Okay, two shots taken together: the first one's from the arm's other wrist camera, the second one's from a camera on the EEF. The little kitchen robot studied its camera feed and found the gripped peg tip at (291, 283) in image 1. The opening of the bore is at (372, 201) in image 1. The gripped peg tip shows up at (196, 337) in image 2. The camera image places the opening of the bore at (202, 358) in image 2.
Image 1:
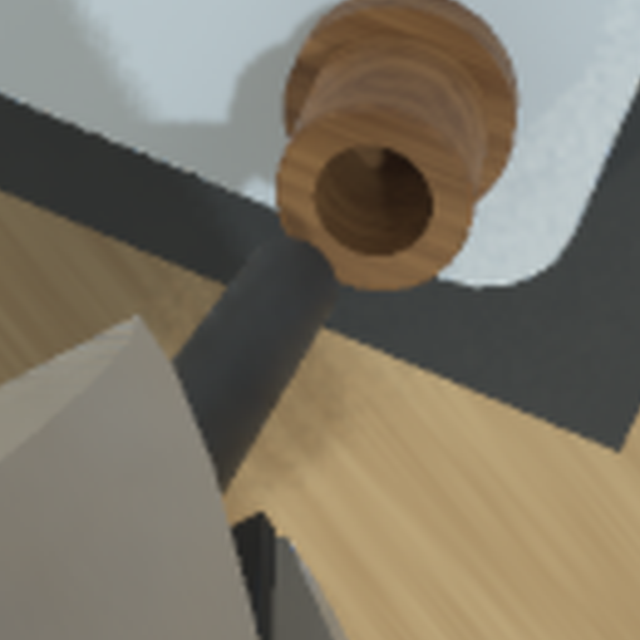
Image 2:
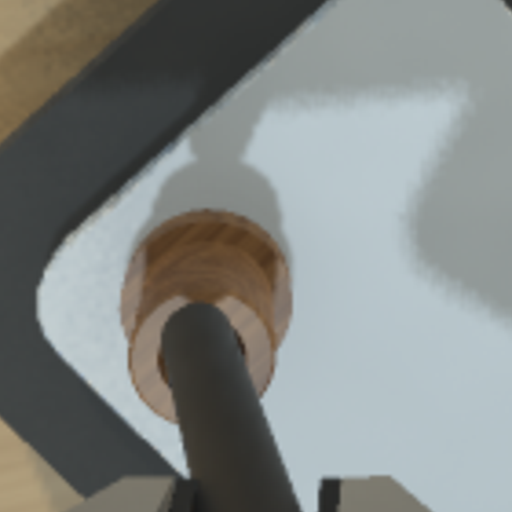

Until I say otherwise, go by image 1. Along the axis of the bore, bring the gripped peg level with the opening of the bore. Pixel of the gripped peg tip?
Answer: (310, 230)
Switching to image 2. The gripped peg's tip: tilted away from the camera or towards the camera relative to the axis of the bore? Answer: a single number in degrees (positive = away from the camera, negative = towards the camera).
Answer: 1
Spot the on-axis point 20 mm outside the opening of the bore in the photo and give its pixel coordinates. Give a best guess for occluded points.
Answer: (193, 469)
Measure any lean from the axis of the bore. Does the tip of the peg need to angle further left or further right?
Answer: Further right
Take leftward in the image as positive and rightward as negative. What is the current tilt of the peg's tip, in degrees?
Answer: 8°
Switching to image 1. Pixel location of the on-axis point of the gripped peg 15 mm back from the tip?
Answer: (219, 390)
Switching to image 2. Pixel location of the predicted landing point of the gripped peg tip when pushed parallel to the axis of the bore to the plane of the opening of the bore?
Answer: (199, 306)
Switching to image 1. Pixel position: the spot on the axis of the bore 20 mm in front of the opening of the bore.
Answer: (321, 372)
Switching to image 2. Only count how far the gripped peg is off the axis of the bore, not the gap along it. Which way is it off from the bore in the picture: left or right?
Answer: Left
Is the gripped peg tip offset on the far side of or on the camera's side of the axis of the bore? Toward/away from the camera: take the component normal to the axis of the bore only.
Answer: Camera's side
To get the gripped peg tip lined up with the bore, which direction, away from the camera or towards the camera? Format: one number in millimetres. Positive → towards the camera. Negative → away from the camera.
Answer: -4.8
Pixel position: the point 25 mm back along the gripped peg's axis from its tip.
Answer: (240, 484)
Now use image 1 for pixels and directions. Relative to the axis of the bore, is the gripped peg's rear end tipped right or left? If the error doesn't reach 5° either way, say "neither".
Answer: Left
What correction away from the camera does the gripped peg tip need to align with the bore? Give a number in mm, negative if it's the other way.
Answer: -3.6
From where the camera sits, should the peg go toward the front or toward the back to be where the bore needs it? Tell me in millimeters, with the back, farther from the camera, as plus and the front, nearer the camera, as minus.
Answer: -3.6 mm
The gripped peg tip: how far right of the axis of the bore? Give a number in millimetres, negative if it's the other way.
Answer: -3.3
